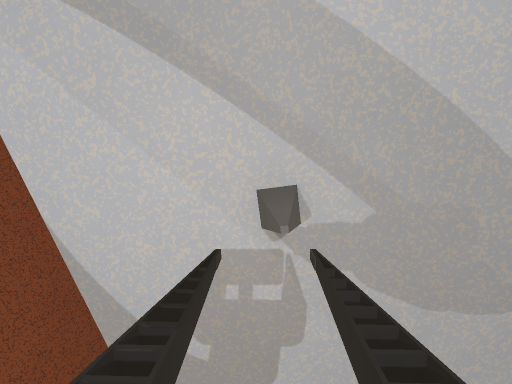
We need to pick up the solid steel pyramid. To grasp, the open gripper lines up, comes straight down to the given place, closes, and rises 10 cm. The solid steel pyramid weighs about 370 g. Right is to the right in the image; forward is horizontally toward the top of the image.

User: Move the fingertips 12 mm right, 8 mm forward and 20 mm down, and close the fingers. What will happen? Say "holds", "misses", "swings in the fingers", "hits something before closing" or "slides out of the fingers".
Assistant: misses
